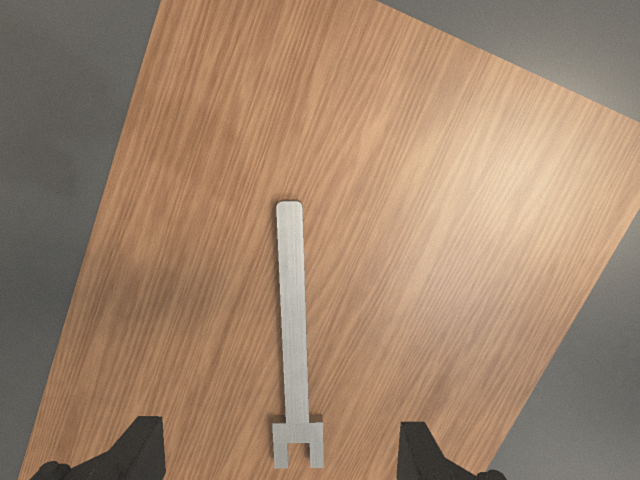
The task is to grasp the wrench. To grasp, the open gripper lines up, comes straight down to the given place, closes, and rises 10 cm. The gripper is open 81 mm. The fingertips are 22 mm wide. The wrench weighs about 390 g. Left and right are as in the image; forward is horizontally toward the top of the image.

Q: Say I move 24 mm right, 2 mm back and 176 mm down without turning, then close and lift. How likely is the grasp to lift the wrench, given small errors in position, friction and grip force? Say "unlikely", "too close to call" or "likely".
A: too close to call
